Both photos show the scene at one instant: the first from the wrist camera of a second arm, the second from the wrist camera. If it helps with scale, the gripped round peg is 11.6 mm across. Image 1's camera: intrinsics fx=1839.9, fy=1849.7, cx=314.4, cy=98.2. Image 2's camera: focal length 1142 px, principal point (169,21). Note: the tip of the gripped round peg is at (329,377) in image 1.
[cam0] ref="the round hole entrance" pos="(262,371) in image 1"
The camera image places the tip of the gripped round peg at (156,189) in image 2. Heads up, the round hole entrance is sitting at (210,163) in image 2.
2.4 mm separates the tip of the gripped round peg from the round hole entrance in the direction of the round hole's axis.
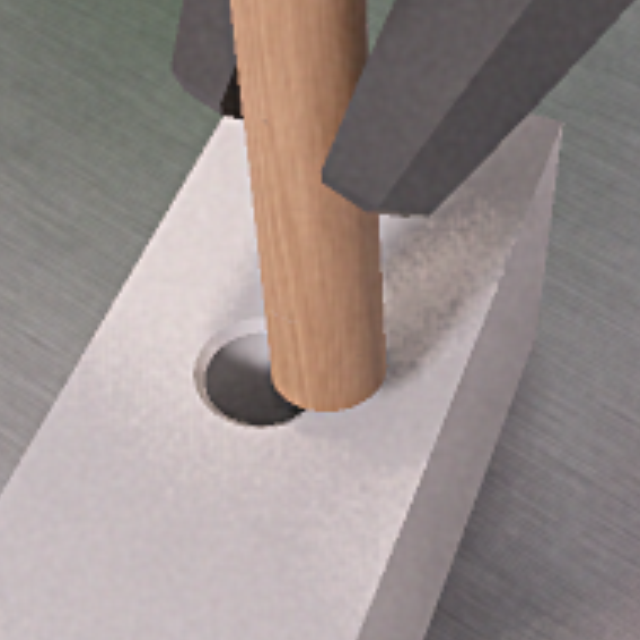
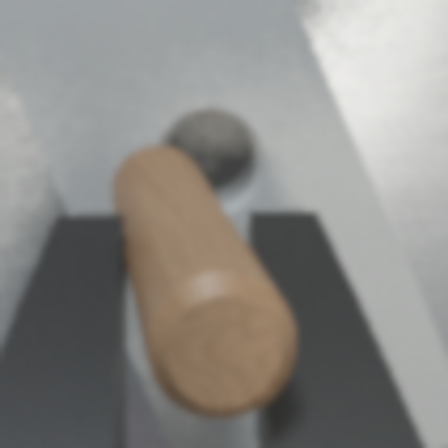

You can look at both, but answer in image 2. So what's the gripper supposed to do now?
Tilt the gripped round peg's rear end 6 degrees left, pivoting on its tip. Shift the gripped round peg 6.8 mm right and 2.9 mm up in the image. Then guide it straight in.
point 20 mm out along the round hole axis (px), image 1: (257,240)
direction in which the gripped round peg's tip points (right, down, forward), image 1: [0.06, 0.78, 0.62]
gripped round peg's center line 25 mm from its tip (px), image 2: (177,239)
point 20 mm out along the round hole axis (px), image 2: (214,192)
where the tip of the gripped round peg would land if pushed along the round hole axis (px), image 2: (157,185)
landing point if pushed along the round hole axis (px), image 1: (329,392)
